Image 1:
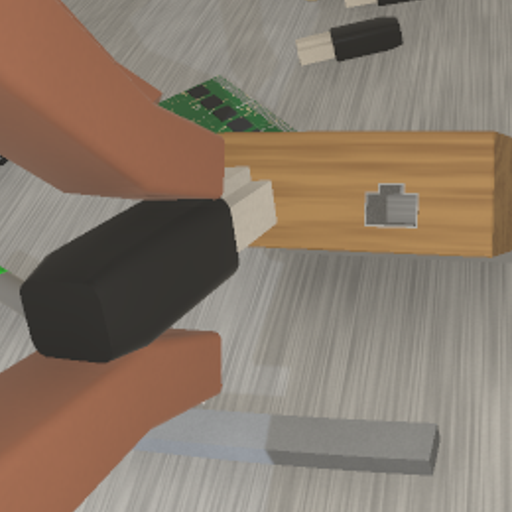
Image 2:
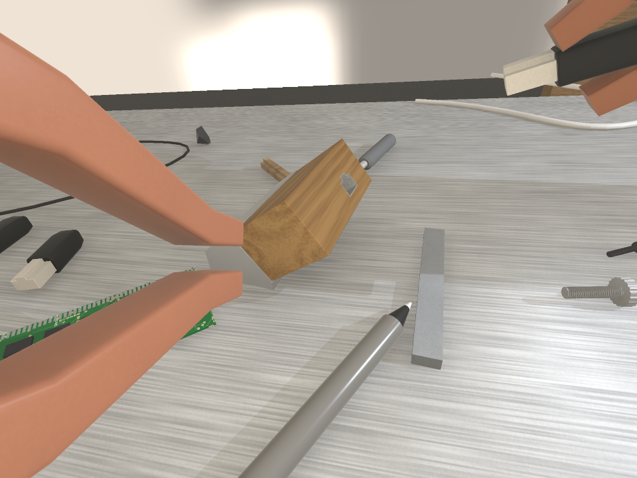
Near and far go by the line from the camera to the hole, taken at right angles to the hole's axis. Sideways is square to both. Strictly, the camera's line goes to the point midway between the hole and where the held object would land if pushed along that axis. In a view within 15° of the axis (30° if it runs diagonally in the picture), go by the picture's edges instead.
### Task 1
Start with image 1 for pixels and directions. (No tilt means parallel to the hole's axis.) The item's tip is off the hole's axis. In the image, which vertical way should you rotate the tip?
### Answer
Down
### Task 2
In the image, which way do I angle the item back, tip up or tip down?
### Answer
Tip down
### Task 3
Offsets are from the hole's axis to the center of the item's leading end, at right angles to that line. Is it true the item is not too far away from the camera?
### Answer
Yes
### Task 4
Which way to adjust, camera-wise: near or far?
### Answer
Far.
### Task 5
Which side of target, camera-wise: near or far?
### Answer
Near.
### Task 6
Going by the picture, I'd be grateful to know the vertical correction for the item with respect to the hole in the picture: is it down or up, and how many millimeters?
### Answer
Down, 3 mm
